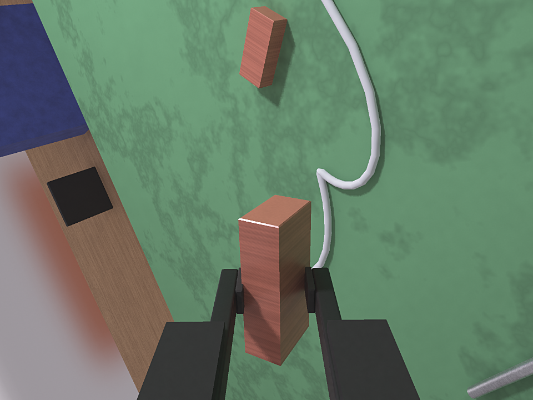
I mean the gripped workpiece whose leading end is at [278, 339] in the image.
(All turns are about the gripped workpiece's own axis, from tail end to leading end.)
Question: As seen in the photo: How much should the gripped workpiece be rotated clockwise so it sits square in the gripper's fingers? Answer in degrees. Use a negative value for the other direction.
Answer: -29
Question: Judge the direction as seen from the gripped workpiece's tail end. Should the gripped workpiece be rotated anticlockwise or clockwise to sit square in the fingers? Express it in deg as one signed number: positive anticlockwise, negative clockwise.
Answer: 29
